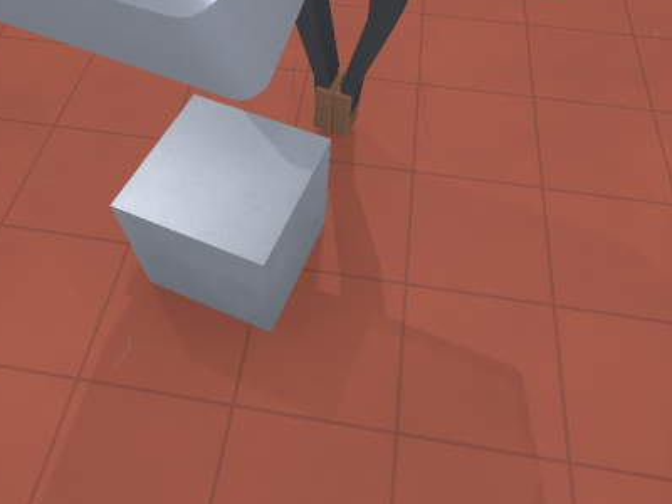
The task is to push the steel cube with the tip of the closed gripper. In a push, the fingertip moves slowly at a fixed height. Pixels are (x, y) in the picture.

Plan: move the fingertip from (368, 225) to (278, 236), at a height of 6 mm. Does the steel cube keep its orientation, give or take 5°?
No.
